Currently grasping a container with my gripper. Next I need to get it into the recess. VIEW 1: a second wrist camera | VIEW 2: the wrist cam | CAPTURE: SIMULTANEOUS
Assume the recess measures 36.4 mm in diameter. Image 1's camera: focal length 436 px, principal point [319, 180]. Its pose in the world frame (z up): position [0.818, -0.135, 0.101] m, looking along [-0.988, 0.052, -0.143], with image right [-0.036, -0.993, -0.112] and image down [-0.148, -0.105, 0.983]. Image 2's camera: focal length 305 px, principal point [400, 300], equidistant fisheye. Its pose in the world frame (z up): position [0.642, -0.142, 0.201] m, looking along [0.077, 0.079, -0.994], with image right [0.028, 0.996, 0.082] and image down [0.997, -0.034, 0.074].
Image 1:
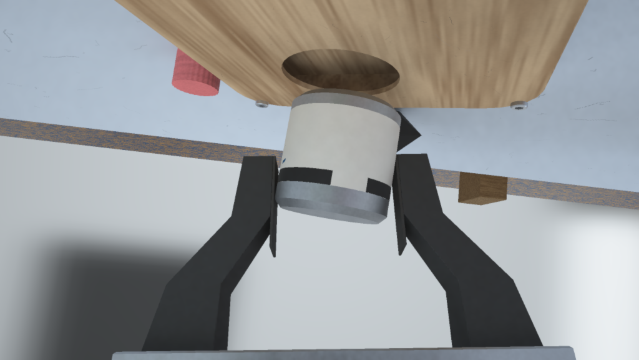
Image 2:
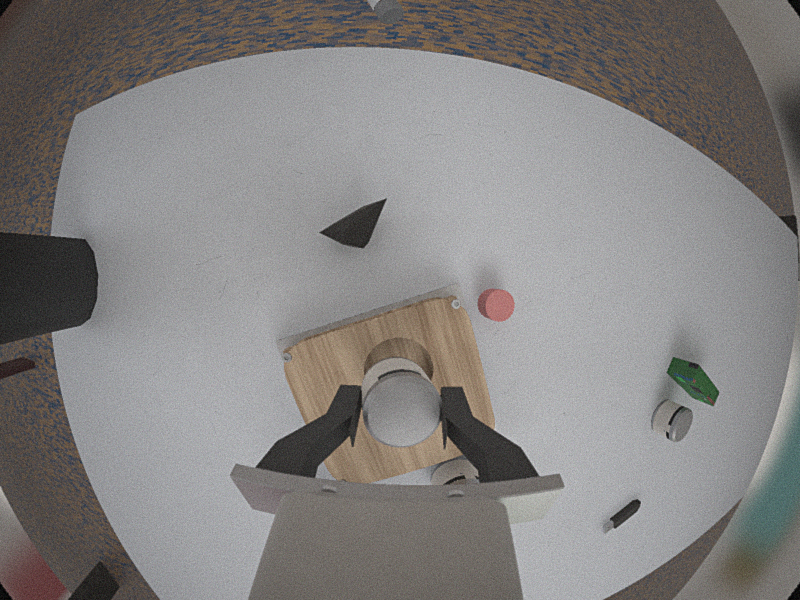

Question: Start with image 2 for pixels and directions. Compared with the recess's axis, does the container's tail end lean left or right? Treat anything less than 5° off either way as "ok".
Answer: ok
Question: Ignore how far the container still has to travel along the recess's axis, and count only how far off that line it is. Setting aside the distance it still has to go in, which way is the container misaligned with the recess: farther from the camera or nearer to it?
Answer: Farther
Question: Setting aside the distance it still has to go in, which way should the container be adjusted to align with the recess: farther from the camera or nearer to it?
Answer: Nearer
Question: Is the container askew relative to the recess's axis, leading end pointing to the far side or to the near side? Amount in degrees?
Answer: 0.8° to the near side
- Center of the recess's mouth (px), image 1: [340, 75]
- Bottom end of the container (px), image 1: [347, 106]
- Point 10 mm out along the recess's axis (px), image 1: [336, 106]
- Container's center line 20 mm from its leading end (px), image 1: [336, 173]
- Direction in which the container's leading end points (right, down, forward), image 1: [0.17, -0.98, 0.14]
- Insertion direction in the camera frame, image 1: [0.11, -0.98, 0.14]
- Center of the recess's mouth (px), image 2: [398, 371]
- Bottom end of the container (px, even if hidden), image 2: [394, 386]
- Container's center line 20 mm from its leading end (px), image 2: [400, 403]
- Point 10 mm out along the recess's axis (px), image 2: [400, 377]
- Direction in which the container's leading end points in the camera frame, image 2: [-0.14, -0.08, 0.99]
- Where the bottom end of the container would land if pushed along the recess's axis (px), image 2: [393, 379]
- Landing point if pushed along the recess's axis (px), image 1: [350, 71]
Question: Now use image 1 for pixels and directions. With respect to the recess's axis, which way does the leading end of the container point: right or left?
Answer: Right
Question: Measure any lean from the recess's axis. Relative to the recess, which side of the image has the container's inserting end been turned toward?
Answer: Right
